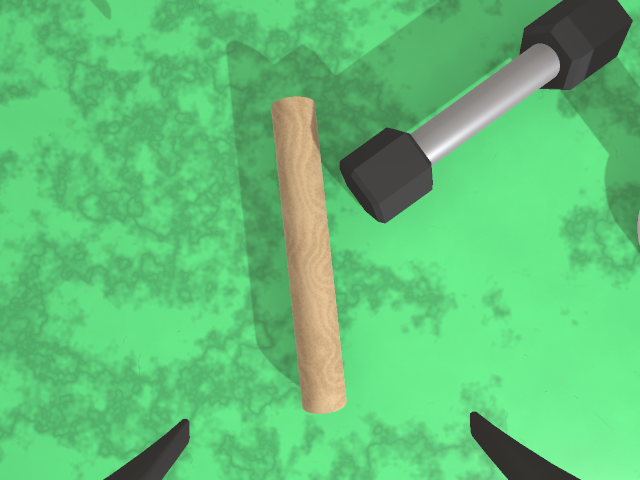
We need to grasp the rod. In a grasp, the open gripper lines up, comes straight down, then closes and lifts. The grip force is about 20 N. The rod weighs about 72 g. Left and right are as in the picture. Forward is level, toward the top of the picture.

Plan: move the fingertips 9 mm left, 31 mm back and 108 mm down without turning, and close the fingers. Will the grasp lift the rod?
Yes
